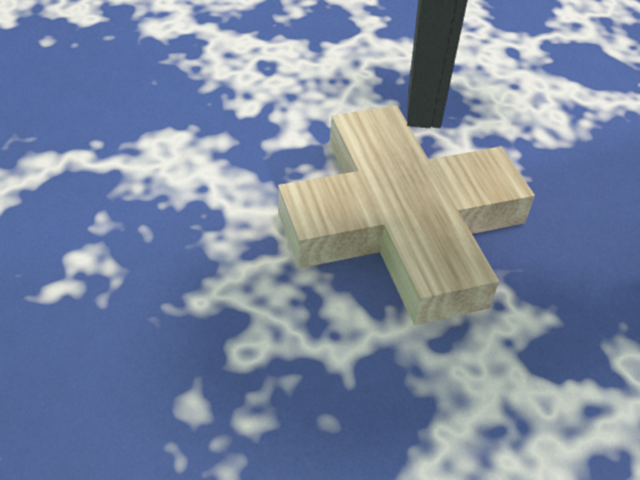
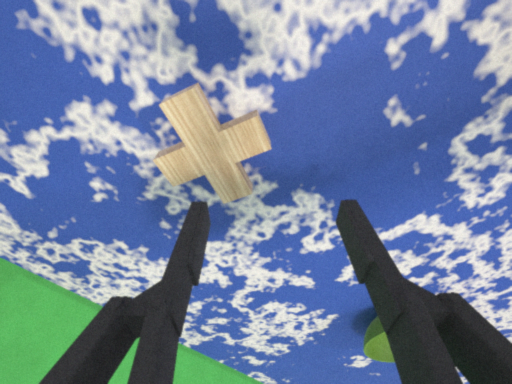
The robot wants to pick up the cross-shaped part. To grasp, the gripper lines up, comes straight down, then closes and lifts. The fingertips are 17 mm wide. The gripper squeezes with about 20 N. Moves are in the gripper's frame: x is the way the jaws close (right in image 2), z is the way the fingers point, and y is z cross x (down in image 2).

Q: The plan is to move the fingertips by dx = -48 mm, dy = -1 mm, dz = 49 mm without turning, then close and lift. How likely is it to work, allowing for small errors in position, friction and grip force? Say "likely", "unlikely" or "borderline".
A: likely

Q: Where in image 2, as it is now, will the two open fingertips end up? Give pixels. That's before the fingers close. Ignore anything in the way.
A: [153, 167] and [254, 166]
